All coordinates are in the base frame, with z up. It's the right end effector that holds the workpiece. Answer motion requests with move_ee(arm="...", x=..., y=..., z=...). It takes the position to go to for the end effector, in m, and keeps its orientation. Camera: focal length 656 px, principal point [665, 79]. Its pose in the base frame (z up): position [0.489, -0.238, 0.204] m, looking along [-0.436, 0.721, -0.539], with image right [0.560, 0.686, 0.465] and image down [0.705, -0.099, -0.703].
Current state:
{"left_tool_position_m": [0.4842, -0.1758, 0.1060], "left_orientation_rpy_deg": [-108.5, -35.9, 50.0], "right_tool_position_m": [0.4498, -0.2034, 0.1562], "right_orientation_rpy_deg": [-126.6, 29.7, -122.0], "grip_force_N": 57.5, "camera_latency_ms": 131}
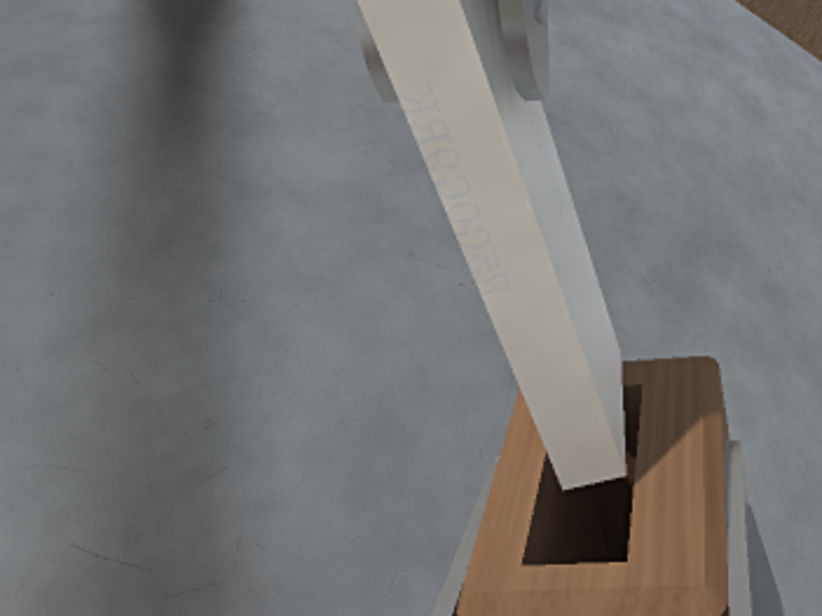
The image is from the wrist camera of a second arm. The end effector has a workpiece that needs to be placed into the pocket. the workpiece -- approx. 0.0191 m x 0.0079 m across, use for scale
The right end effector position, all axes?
[0.4498, -0.2034, 0.1562]
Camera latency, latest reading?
131 ms
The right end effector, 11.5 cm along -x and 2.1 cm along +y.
move_ee(arm="right", x=0.3348, y=-0.1824, z=0.1562)
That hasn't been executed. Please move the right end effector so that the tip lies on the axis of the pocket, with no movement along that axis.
move_ee(arm="right", x=0.4532, y=-0.2076, z=0.1569)
